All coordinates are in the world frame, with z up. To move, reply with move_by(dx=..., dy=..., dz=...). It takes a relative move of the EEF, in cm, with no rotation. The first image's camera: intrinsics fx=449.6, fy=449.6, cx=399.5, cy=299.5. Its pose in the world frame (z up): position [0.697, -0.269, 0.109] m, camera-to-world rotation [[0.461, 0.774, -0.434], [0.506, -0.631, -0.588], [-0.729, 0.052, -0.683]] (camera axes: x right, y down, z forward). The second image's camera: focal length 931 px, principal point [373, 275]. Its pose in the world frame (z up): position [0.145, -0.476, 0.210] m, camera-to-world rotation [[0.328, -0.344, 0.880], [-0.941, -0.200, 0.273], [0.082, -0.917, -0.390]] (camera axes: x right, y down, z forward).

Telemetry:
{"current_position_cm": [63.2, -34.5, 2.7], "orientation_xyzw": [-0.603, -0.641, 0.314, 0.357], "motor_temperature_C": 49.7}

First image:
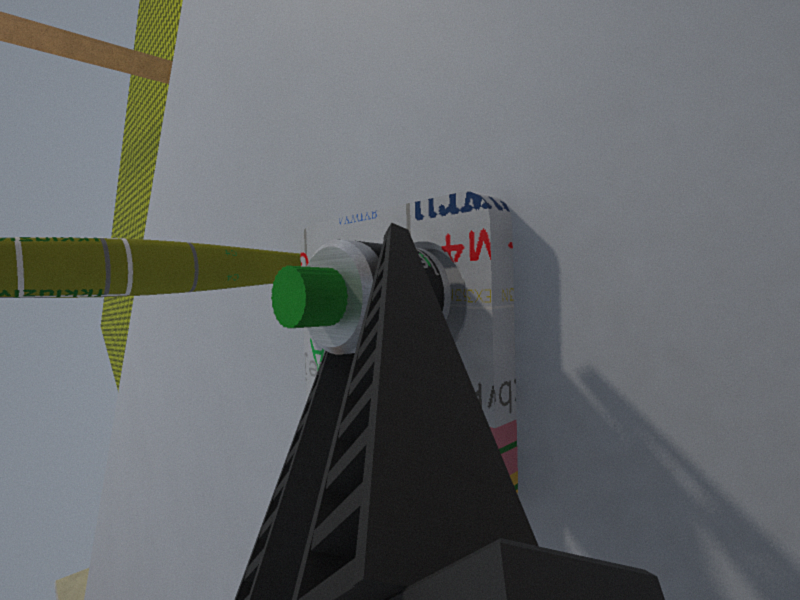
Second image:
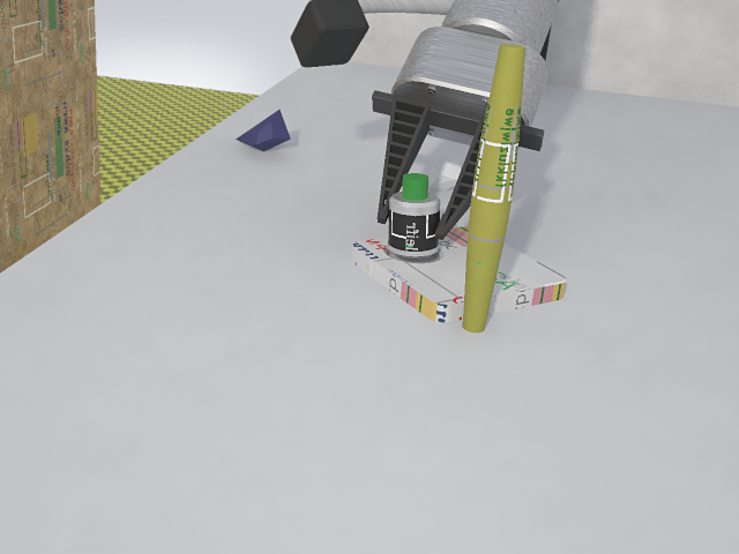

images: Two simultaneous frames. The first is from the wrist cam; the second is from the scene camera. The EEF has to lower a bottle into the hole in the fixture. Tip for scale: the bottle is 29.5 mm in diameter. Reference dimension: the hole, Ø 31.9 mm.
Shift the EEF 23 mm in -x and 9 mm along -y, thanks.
move_by(dx=-2.3, dy=-0.9, dz=0.0)

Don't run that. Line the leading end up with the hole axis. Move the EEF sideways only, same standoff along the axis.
move_by(dx=0.2, dy=0.0, dz=0.0)

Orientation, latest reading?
[-0.603, -0.641, 0.314, 0.357]
